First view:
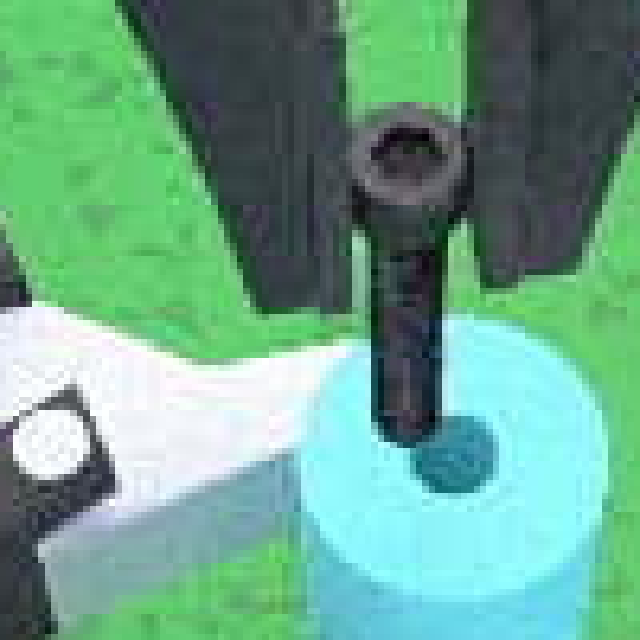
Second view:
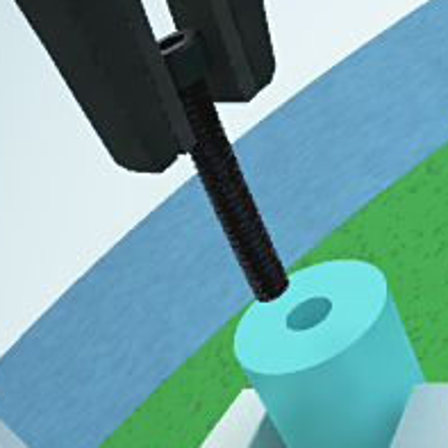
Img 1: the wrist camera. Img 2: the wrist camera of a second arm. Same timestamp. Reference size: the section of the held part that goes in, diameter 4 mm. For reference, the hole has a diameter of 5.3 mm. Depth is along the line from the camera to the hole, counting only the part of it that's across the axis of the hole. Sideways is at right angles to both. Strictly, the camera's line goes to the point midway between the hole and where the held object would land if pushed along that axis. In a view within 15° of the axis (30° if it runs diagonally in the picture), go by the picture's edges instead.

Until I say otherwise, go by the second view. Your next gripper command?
Shift the held part 2.3 mm right and 1.4 mm farther from the camera. Then guide it straight in.
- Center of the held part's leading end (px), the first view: x=406, y=416
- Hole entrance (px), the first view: x=453, y=453
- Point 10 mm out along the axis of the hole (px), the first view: x=458, y=373
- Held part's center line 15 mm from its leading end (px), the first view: x=406, y=284
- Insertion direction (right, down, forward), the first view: [0.02, 0.53, 0.85]
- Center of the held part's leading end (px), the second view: x=273, y=290
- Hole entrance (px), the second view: x=308, y=313
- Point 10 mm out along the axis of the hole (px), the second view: x=274, y=235
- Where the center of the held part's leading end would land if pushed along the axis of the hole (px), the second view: x=292, y=330
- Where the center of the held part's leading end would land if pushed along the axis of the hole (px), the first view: x=405, y=458
